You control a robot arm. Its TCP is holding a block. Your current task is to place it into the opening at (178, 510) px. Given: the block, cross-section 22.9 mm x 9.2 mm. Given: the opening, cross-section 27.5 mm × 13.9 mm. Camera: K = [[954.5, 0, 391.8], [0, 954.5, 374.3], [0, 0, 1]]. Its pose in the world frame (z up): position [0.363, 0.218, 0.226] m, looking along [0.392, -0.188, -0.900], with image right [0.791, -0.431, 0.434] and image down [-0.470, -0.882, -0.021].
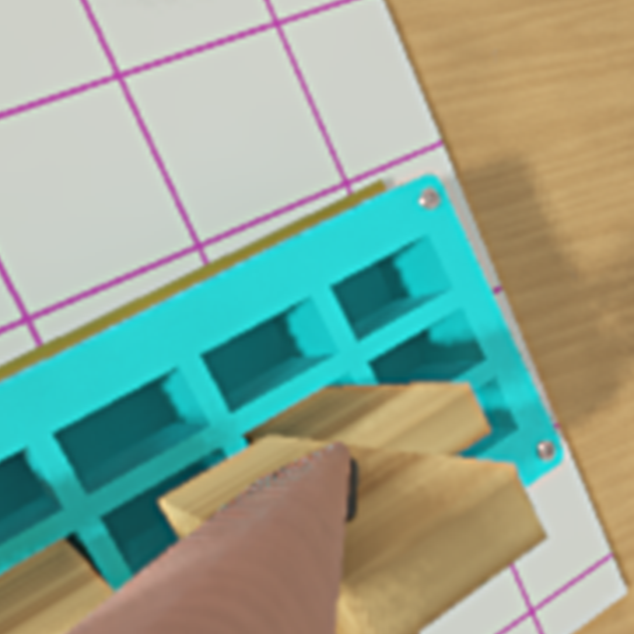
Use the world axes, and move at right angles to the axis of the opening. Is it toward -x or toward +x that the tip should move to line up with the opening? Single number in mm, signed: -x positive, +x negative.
6.1
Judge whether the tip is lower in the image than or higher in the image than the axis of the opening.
Higher
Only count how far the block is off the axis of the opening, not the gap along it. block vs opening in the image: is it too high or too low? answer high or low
high
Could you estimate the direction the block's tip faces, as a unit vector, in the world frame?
[0.00, 0.00, -1.00]
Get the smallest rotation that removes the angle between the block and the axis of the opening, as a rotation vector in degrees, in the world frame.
[0, 0, 0]
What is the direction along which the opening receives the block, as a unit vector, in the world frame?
[0.00, 0.00, -1.00]
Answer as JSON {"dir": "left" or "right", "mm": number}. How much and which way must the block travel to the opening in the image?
{"dir": "left", "mm": 3.7}
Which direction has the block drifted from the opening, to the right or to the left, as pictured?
It has drifted to the right.
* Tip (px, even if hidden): (225, 488)
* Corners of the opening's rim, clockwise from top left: (98, 516), (221, 445), (253, 503), (133, 577)
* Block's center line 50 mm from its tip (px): (327, 520)
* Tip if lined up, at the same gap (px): (205, 522)
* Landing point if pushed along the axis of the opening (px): (197, 479)
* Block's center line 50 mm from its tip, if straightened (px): (328, 520)
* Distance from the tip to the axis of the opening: 7.0 mm
